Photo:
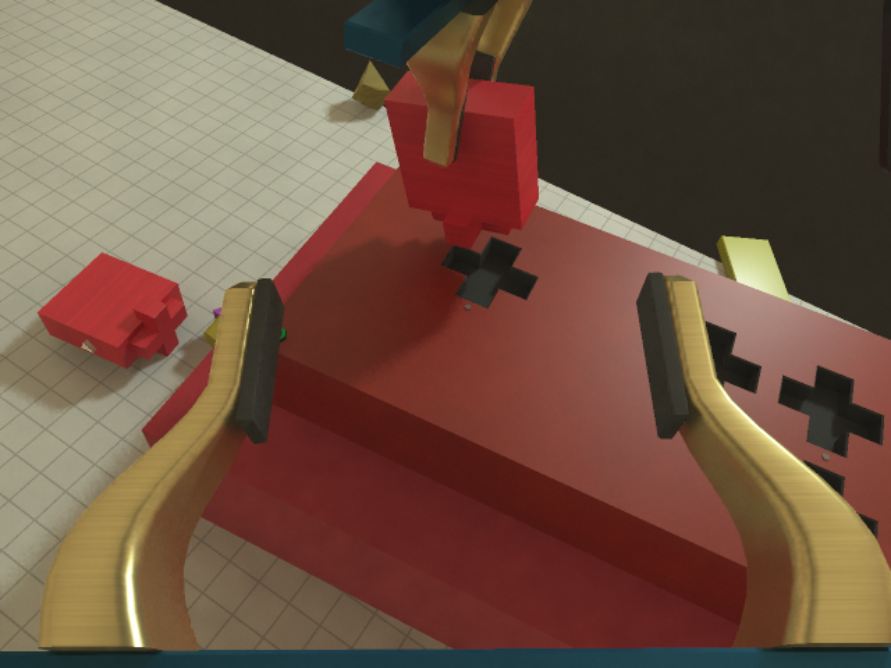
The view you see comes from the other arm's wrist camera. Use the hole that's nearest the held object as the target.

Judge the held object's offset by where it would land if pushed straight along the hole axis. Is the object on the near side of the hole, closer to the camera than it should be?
No
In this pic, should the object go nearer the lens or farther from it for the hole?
Nearer
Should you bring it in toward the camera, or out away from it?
In toward the camera
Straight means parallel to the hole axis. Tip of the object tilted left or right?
Right
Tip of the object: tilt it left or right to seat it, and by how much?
Left by 14°
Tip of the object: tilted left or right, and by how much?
Right by 14°
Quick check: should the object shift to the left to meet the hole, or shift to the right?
It should shift to the right.
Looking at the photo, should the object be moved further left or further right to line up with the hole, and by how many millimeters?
Further right, 8 mm
